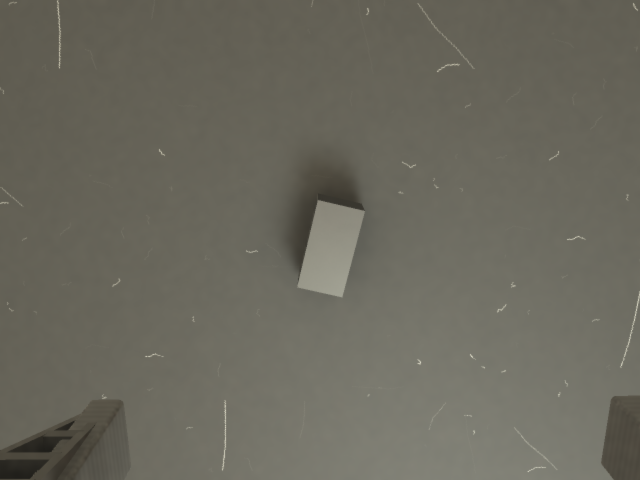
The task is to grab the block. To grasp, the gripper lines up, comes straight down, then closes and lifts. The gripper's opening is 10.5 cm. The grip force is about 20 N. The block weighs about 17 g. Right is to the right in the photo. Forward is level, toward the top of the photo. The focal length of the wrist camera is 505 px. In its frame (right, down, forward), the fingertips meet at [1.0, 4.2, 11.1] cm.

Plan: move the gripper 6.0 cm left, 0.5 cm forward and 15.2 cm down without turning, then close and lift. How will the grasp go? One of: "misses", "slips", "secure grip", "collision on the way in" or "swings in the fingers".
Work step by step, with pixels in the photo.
Open fingertips: [118, 238] and [324, 237]
Their height above the table: 0.3 cm
Way in: a finger hits the block at [327, 261].
Answer: collision on the way in
